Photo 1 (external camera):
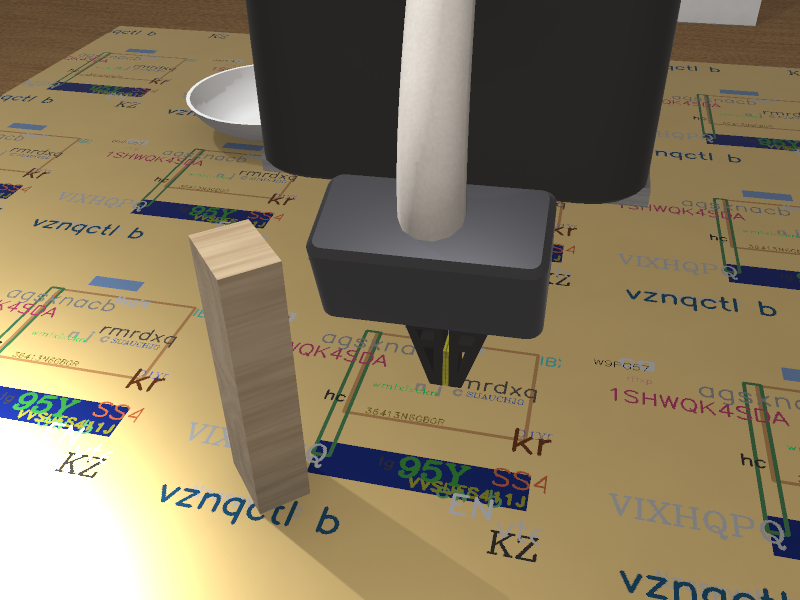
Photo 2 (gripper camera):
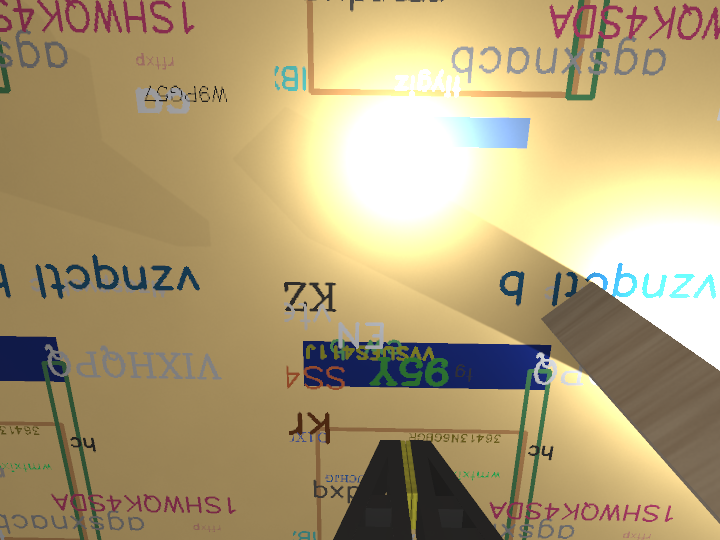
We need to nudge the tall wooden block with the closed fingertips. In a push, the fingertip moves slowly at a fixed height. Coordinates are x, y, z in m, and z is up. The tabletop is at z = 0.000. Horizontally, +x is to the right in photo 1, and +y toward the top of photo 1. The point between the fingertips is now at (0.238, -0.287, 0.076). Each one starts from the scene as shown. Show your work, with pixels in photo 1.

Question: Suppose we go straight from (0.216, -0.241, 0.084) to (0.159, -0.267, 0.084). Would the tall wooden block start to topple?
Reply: Center of mass: (254, 375)
Path: (390, 291) to (243, 332)
The push is 0.084 m up, and the edge of the base is 0.012 m past the center of mass.
Tipping takes table friction over about 0.1, and most tables have more.
Answer: Yes

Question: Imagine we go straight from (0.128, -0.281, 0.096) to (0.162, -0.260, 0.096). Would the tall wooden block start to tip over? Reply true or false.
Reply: Center of mass: (254, 375)
Path: (147, 330) to (249, 296)
The push is 0.096 m up, and the edge of the base is 0.012 m past the center of mass.
Tipping takes table friction over about 0.1, and most tables have more.
Answer: true
